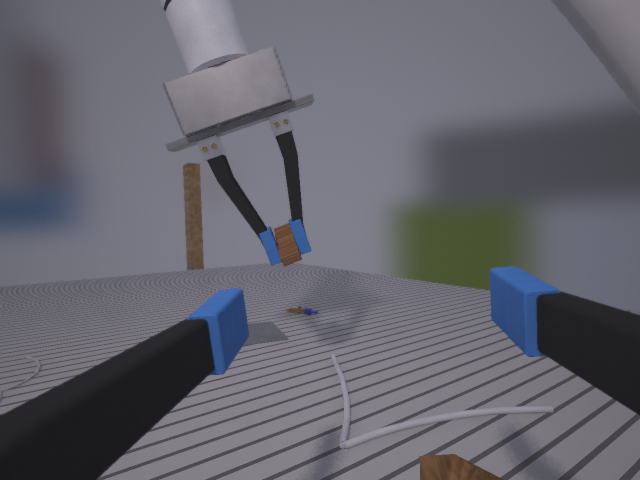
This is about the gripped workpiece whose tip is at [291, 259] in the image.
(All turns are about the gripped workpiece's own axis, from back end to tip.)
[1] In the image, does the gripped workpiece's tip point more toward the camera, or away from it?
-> Toward
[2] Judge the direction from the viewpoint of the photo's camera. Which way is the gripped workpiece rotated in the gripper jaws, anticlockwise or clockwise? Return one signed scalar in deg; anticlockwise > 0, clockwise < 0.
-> 2
